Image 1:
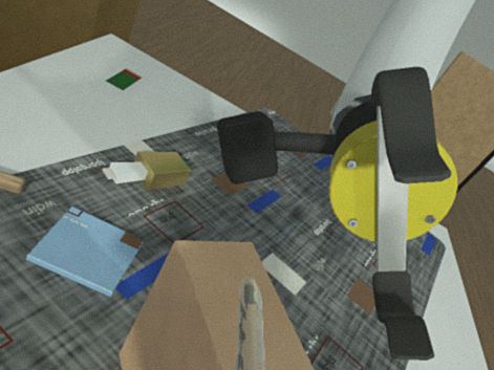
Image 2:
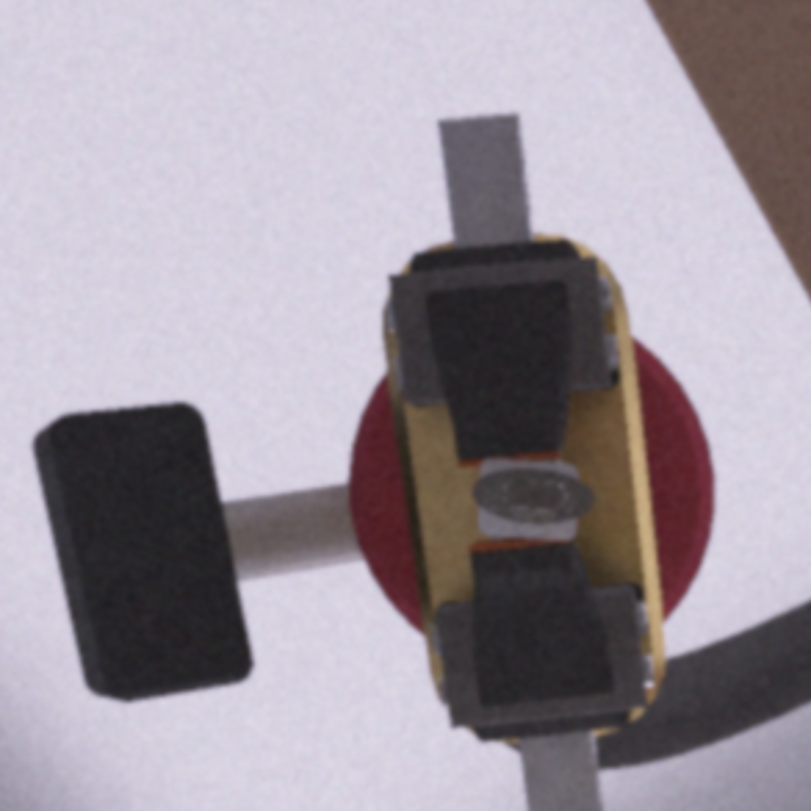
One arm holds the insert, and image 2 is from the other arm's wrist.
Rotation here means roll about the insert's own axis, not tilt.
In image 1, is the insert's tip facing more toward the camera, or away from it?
Away
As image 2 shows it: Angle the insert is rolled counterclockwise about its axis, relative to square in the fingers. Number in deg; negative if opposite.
-9.4
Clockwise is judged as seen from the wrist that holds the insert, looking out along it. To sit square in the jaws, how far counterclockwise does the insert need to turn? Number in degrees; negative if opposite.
-9.4
